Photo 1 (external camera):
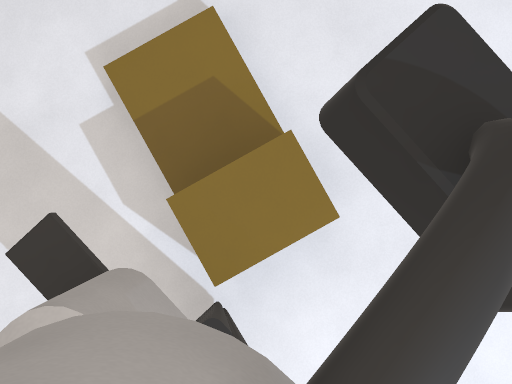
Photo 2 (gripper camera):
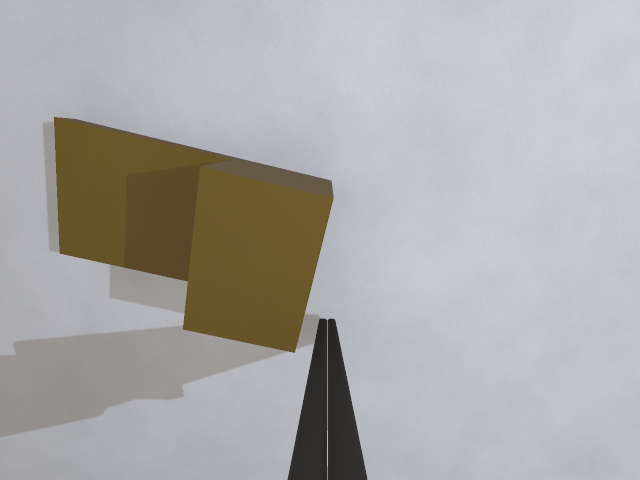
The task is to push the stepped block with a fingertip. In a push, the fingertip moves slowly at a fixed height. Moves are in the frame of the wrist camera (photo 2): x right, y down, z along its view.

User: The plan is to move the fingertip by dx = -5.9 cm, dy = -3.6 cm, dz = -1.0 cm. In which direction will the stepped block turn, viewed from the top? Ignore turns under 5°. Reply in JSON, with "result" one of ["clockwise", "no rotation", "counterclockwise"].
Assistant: {"result": "clockwise"}

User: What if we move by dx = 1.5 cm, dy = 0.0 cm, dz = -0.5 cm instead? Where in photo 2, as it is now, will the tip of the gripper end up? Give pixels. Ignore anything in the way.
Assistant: (358, 334)
